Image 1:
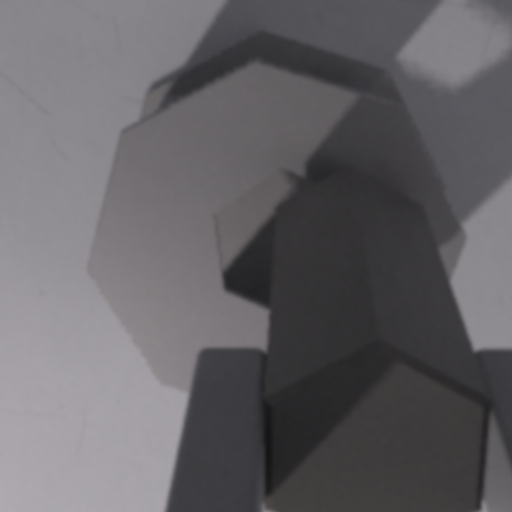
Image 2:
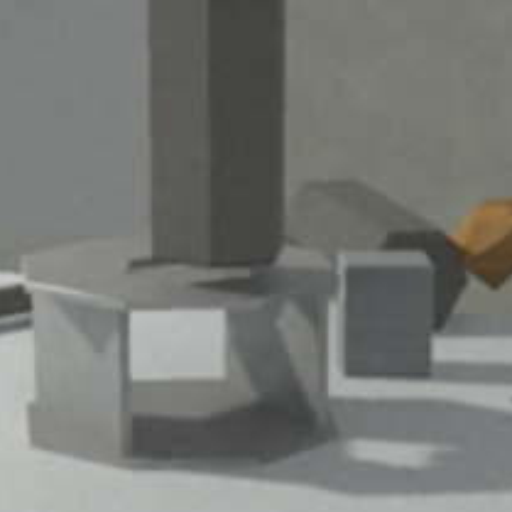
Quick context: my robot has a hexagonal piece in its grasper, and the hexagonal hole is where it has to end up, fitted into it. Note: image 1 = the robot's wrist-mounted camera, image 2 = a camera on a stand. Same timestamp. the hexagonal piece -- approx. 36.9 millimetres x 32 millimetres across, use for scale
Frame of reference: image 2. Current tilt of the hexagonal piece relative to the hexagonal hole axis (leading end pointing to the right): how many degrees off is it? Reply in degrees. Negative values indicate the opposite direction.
0
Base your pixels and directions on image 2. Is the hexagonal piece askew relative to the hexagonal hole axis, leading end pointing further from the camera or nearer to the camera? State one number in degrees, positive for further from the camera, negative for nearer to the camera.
0
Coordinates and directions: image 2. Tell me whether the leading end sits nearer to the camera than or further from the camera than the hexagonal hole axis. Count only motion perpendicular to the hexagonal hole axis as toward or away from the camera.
nearer
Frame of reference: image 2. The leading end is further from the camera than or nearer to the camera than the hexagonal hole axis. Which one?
nearer
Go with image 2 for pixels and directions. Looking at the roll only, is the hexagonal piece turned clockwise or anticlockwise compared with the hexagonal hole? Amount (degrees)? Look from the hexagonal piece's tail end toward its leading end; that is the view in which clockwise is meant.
clockwise, 5°
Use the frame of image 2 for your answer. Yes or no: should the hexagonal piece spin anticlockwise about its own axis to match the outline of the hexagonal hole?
yes
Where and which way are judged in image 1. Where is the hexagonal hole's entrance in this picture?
(289, 247)
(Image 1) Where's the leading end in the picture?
(348, 243)
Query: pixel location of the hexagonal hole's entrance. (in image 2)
(189, 268)
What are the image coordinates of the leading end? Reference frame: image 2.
(218, 255)
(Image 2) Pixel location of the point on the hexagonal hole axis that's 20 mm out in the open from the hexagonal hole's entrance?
(188, 192)
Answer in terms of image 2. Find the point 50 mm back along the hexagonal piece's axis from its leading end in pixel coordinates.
(217, 57)
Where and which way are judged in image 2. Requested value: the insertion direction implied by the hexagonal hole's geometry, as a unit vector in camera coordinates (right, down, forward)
[-0.02, 0.94, 0.34]
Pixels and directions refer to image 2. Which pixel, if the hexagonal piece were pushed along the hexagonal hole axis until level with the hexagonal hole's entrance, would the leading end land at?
(218, 277)
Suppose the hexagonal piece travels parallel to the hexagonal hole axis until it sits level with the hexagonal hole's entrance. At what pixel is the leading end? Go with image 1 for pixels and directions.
(347, 235)
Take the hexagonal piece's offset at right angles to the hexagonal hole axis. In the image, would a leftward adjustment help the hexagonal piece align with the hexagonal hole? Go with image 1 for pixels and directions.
Yes
